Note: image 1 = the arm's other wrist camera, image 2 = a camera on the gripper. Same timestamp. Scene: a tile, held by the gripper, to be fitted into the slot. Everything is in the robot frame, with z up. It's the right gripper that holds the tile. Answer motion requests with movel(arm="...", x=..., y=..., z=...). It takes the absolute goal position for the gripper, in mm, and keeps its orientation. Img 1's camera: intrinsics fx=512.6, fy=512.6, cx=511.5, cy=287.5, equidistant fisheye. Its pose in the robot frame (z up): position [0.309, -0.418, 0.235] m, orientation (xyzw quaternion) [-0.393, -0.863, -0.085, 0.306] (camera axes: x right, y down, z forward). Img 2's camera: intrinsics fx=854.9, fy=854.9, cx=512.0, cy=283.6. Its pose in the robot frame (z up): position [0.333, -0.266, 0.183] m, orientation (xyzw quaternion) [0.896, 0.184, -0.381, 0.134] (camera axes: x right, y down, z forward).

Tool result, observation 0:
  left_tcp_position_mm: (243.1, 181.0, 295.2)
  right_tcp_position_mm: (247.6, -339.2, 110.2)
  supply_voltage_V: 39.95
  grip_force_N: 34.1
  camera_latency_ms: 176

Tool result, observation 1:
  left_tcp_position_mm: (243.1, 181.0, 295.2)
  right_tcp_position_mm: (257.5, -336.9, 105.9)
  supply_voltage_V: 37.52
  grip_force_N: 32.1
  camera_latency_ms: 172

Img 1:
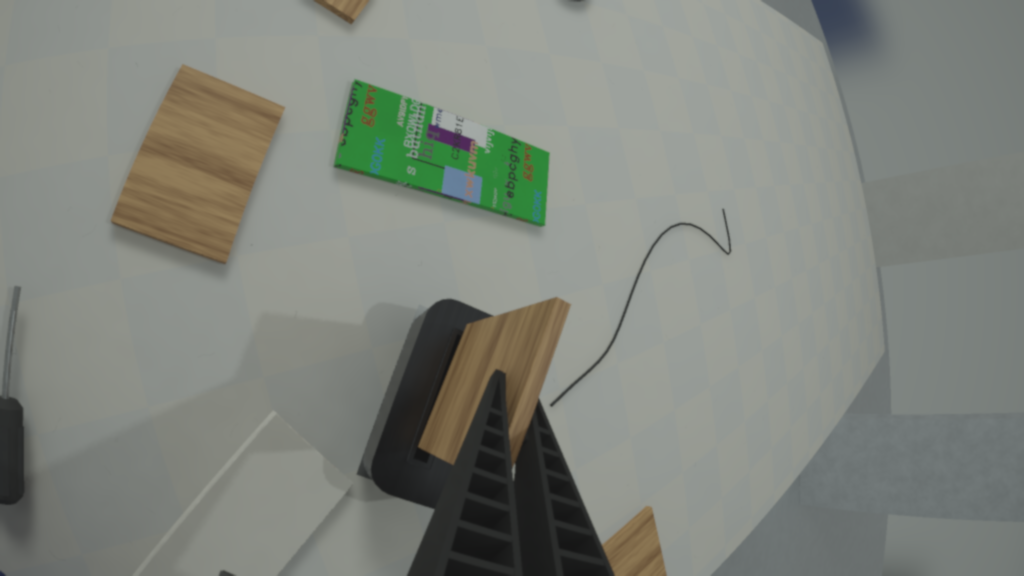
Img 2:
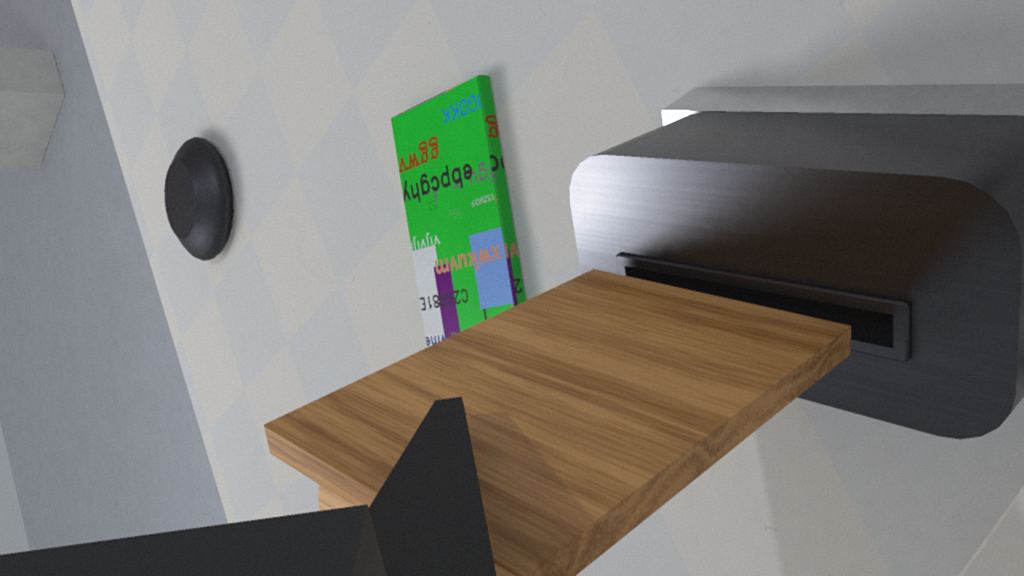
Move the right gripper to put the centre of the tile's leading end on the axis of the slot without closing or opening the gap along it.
movel(arm="right", x=262.3, y=-335.4, z=105.9)
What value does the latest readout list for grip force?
32.1 N
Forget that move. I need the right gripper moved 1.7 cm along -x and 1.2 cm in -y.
movel(arm="right", x=240.5, y=-348.9, z=105.9)
